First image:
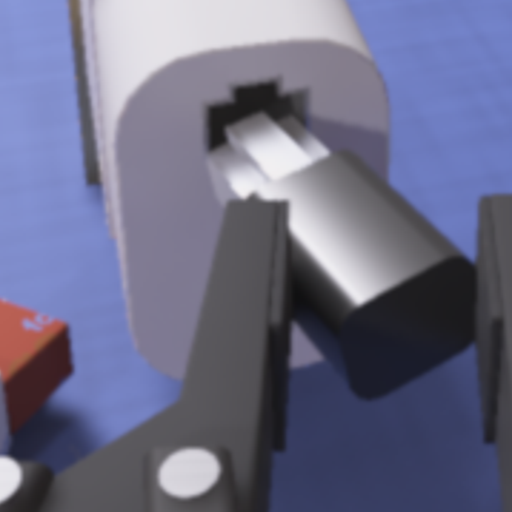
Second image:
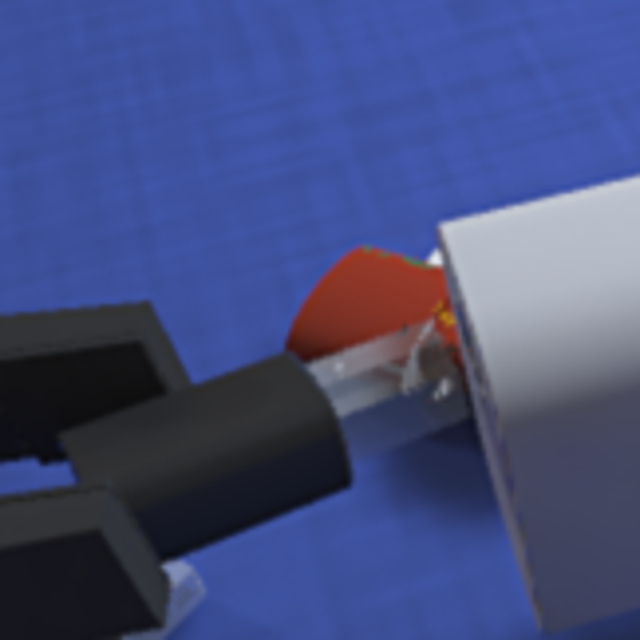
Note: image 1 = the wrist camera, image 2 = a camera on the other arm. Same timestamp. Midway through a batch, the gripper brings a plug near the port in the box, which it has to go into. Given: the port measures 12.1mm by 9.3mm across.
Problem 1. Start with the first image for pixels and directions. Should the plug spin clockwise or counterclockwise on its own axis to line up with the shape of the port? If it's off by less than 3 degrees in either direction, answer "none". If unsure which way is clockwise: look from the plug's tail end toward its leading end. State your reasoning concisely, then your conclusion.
Across its leading end, its midline runs from [210, 175] to [295, 136]
Matched to the port, that would run from [208, 168] to [296, 142]
So it's rolled about 10° counterclockwise
=> Clockwise

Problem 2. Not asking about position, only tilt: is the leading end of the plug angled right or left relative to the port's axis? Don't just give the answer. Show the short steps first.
Leading end at [253, 155]
30 mm back along its center line: [365, 275]
If it were straight, that would be at [299, 309]
The difference has a component of 73.1 px right
At about 9.56 px/mm, that's 73.1 / 9.56 = 7.6 mm
Its tail end leans asin(7.6 / 30) = 15° that way, so its leading end points left
=> Left

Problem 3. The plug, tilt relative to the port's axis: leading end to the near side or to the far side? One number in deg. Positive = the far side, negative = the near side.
1

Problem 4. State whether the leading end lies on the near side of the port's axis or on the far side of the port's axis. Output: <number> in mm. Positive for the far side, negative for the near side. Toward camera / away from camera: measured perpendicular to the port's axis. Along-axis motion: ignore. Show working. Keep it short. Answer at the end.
The first image: leading end at [253, 155], port at [257, 122]
The second image: leading end at [445, 369], port at [471, 352]
Let g be the gap along the axis, d the offset away from the first image's camera, and s the offset to the right in the first image
s ≈ -1.6 mm
In the first image it looks 3.7 mm out along the axis: 0.55 g + 0.83 d + 0.01 s = 3.7
In the second image it looks 3.3 mm out along the axis: 1.0 g + 0.02 d - 0.04 s = 3.3
Solving: g = 3.2 mm, d = 2.4 mm
=> 2.4
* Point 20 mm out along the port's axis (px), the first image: [286, 215]
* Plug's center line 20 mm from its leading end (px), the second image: [279, 433]
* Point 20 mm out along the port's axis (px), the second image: [295, 397]
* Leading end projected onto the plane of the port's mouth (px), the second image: [472, 362]
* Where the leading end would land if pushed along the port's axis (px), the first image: [249, 141]
